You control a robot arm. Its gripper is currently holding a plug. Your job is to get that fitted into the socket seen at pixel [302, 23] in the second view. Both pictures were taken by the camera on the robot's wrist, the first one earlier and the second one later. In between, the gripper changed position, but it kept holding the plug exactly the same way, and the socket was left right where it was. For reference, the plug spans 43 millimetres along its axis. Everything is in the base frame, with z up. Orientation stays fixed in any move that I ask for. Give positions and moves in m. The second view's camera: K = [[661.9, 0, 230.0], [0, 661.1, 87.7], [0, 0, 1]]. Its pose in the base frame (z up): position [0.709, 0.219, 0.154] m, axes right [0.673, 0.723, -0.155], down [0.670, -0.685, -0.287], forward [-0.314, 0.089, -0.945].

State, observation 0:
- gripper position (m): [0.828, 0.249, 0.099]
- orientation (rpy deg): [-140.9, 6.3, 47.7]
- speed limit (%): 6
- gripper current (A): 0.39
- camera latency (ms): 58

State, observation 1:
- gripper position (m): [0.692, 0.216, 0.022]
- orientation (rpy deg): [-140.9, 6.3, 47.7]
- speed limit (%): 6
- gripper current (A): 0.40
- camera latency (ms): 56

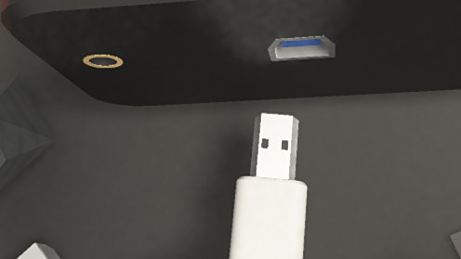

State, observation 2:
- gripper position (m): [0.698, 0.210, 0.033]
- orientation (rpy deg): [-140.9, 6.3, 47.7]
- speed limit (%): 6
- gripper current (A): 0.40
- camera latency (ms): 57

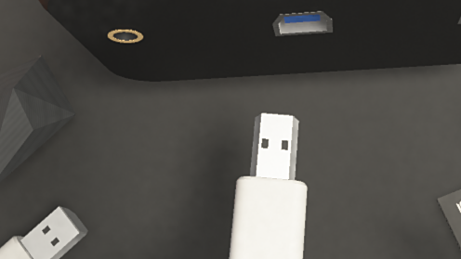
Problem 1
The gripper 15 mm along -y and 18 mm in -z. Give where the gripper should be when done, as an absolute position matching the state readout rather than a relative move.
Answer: [0.698, 0.195, 0.015]
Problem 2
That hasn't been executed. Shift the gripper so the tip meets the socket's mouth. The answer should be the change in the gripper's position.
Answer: [-0.008, 0.015, 0.007]
